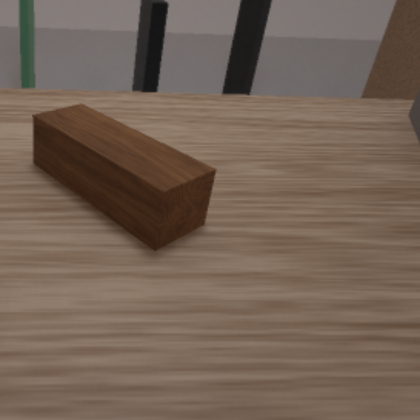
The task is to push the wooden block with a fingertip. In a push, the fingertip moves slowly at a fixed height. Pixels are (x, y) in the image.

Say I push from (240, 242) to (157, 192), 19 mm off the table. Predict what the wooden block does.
It slides along with almost no turn.

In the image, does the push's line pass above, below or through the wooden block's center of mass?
Through it

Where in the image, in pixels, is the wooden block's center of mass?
(112, 165)
